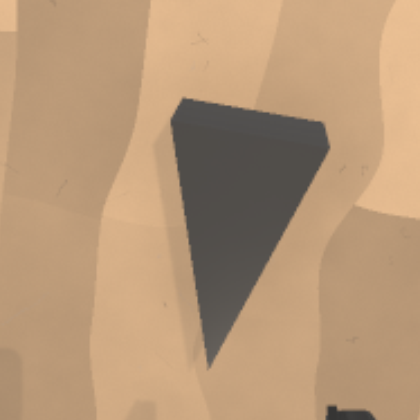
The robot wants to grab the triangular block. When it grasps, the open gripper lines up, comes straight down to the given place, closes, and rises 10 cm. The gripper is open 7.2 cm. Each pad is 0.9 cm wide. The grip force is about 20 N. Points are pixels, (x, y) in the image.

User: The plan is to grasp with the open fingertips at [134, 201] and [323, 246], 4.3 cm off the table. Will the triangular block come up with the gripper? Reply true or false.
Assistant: false
